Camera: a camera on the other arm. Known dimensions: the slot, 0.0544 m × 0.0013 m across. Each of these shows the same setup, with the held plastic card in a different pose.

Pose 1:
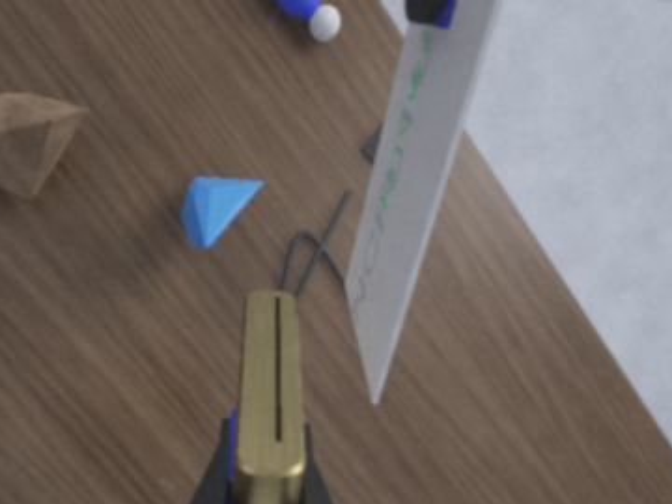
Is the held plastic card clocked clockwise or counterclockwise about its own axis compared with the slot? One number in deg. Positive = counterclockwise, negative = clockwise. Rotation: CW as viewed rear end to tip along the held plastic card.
0
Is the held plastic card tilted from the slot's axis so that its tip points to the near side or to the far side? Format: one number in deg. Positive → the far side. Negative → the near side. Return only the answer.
-7

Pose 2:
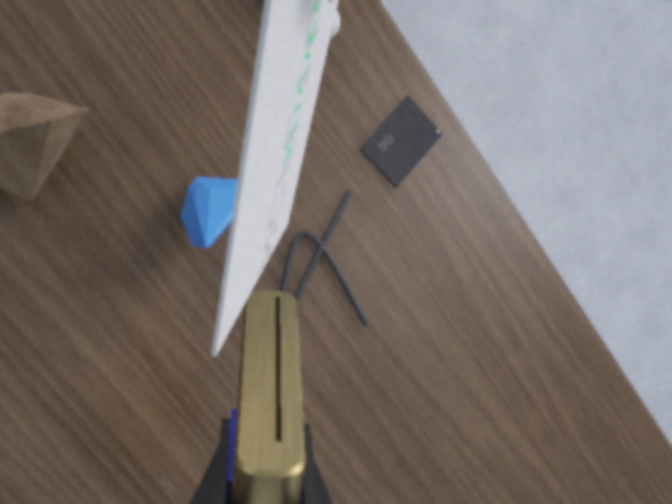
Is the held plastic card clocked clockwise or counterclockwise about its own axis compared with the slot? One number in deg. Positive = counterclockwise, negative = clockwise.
-15
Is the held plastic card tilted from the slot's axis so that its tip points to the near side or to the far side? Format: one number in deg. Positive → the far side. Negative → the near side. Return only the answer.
7
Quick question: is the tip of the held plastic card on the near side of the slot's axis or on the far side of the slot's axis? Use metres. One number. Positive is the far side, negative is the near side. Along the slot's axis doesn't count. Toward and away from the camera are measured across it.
0.0134

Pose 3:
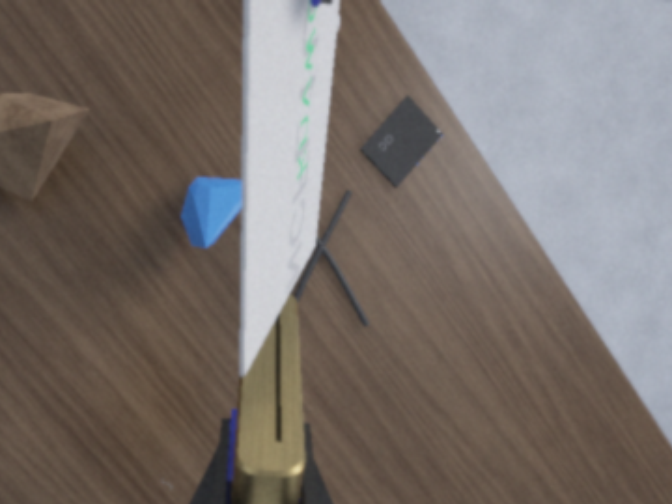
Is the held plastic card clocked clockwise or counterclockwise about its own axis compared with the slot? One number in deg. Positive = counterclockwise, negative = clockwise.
-17
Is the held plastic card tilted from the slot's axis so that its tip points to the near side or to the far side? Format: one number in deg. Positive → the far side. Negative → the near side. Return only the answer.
3
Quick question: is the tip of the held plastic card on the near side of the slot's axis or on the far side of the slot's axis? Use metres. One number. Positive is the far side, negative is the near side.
0.0078

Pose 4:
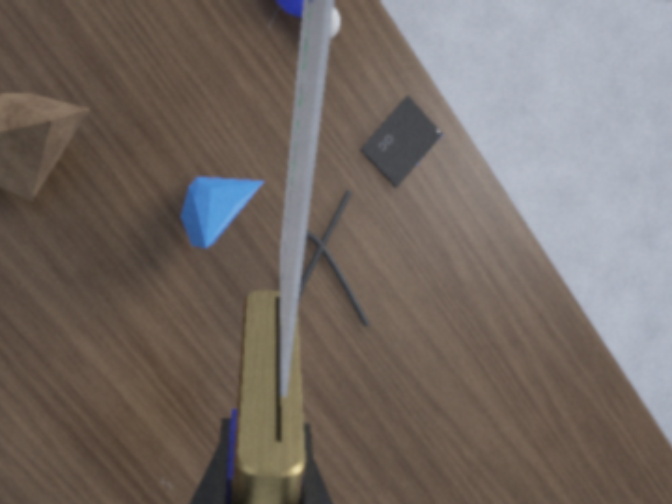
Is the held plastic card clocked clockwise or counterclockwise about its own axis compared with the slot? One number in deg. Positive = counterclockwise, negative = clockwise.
0
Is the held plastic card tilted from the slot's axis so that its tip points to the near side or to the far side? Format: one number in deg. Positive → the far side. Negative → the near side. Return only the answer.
0
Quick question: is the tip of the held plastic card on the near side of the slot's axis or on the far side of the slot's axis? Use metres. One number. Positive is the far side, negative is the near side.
0.0000

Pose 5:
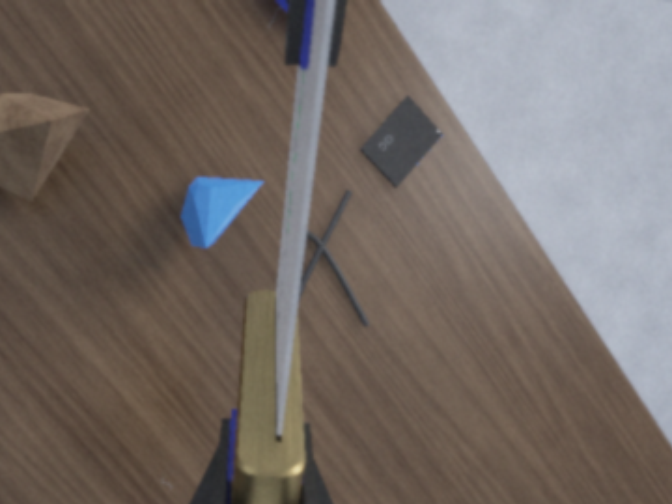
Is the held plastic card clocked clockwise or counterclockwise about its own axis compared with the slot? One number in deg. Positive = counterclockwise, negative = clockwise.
0
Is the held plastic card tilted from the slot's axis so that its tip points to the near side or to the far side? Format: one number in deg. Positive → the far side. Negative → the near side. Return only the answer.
0
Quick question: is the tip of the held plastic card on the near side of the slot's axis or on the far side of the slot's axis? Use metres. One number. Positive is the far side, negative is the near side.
-0.0001

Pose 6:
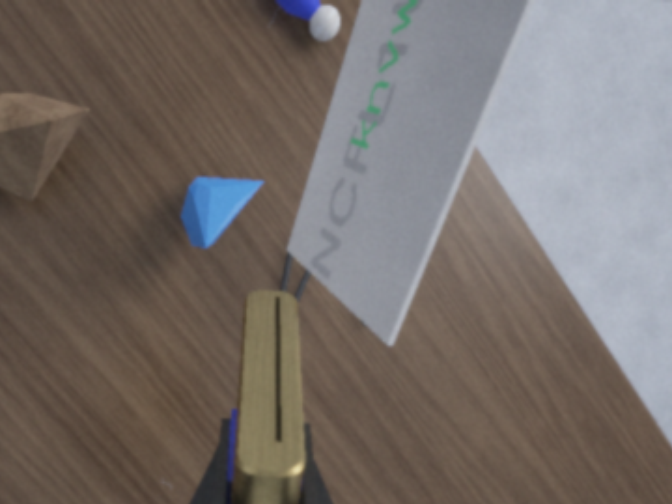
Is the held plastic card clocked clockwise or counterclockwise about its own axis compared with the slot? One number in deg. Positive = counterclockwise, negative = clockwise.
15
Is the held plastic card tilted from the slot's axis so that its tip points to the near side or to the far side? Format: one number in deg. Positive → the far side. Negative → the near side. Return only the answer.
-15
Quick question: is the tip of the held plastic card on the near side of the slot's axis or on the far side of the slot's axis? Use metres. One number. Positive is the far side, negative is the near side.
-0.0016
